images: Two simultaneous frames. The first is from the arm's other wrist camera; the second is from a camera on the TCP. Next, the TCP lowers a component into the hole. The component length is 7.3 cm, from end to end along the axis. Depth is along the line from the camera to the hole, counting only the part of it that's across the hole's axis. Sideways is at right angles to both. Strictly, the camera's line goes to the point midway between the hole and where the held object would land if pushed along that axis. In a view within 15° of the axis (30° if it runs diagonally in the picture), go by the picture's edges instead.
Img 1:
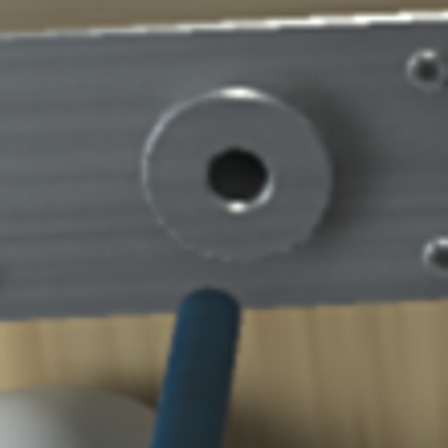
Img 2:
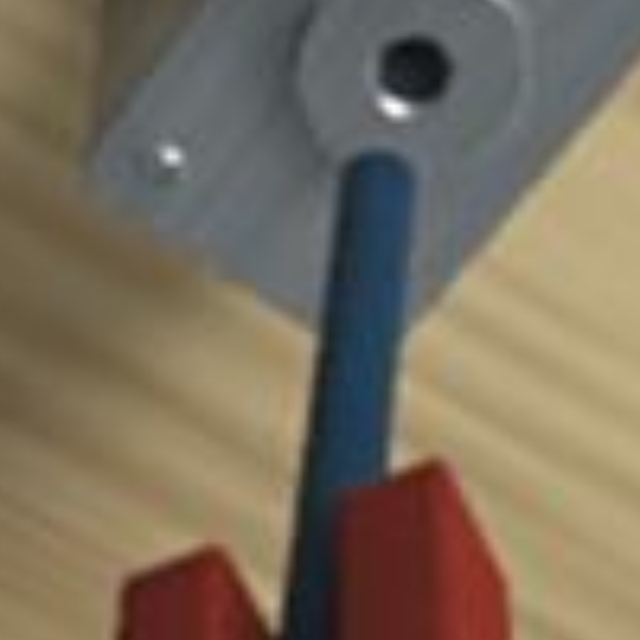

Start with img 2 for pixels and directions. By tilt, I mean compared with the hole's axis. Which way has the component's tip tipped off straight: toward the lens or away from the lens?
Toward the lens, by 3.3°.
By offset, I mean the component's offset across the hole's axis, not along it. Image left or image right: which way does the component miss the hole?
Image left
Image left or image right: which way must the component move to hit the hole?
Image right
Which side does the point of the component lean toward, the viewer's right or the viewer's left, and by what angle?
The viewer's right, 5.1°
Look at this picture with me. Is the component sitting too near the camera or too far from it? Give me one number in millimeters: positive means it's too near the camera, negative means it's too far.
+1 mm
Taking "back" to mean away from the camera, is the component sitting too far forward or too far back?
too far forward
